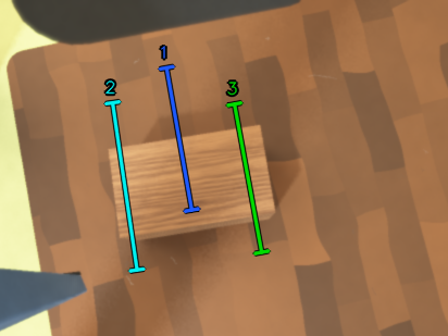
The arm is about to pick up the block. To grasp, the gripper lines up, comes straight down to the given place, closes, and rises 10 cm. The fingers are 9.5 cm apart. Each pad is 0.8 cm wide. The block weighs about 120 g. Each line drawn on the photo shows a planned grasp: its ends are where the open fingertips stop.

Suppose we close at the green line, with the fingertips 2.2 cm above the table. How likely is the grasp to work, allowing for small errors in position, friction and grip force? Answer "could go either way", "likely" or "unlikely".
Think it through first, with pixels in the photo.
Open fingertips: (234, 104) and (261, 252)
Way in: clear.
The fingers overlap it by 2.1 cm from their tips.
Width at the pads: 5.0 cm
Once gripped, the pads press on it head-on.
Weight: about 120 g
Center of mass: (195, 186), 3.3 cm horizontally from the middle of where it's gripped
The pads can hold that.
Answer: likely
